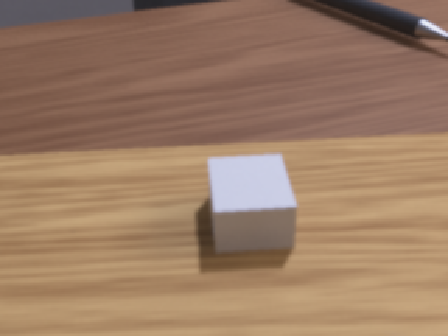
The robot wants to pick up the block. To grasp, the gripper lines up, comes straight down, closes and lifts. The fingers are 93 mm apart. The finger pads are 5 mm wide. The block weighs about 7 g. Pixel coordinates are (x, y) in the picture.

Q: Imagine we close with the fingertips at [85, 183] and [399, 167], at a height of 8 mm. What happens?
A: It's held firmly, and lifts cleanly.
